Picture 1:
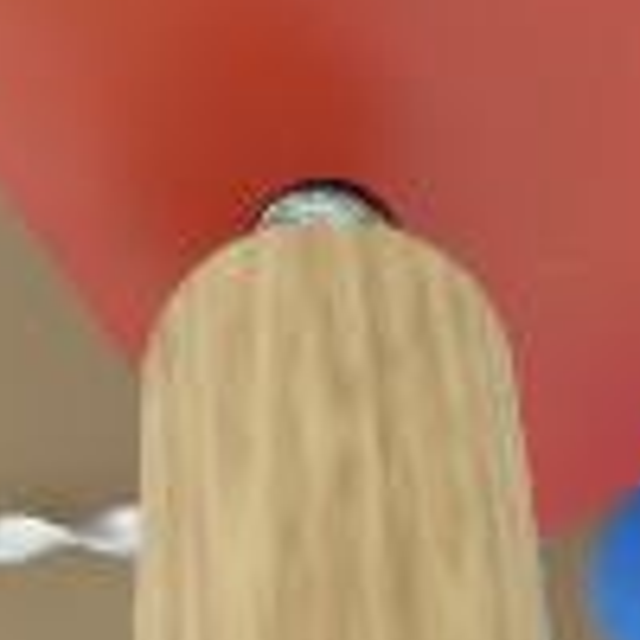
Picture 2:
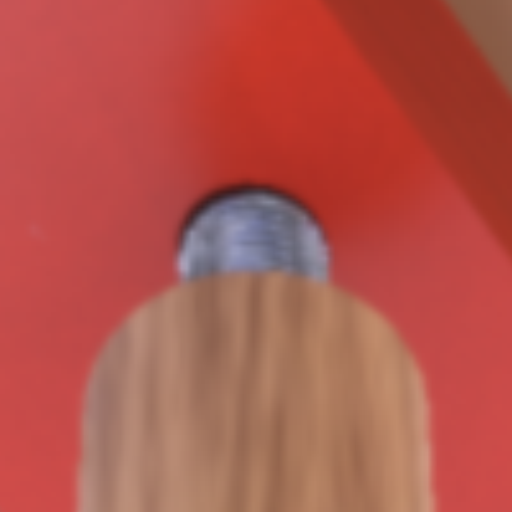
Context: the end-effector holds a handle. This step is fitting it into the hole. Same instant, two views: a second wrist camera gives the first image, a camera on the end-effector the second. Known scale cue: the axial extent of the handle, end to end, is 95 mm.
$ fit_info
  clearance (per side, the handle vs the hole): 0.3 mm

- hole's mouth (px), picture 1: (322, 255)
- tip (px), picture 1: (320, 258)
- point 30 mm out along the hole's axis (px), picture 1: (395, 461)
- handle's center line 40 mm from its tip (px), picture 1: (335, 549)
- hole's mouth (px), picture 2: (252, 252)
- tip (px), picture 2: (255, 257)
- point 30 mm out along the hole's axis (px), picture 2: (195, 500)
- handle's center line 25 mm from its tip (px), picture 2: (255, 461)
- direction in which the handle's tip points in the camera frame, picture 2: [0.00, -0.62, 0.79]
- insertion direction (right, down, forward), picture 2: [0.11, -0.62, 0.78]
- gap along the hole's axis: 1 mm
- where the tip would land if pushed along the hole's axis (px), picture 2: (256, 252)
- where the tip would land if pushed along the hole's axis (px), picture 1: (319, 254)
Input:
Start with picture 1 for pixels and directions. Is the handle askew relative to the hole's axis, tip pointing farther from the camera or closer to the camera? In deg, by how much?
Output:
farther, 2°
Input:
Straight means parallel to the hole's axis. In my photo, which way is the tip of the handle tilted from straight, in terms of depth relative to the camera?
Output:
Away from the camera
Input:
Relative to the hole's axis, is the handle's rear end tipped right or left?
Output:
left
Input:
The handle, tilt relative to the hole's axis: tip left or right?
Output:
right
